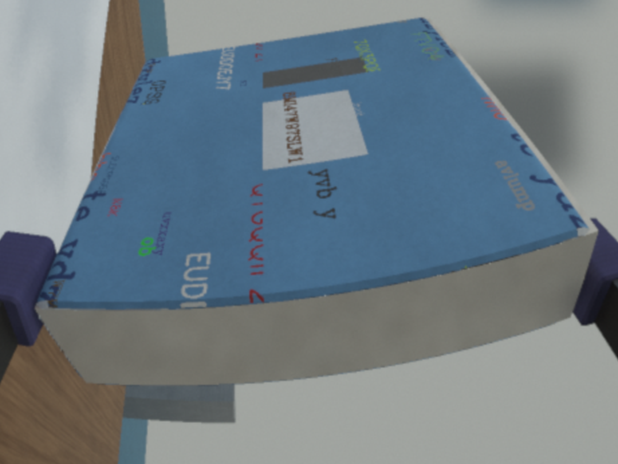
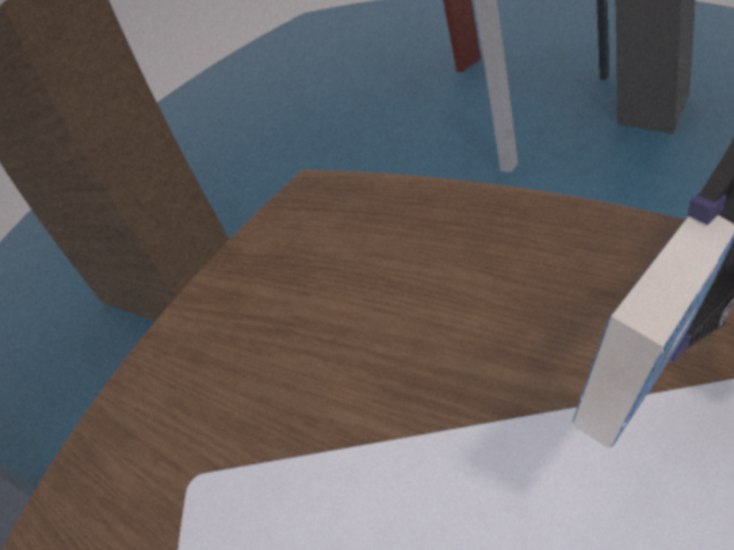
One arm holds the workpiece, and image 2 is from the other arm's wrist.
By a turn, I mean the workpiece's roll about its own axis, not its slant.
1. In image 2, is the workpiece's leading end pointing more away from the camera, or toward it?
Toward
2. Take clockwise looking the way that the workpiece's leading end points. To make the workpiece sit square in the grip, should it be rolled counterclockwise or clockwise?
Clockwise
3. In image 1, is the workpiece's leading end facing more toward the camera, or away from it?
Away
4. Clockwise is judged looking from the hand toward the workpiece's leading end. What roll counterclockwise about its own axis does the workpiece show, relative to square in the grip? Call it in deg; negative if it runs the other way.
9
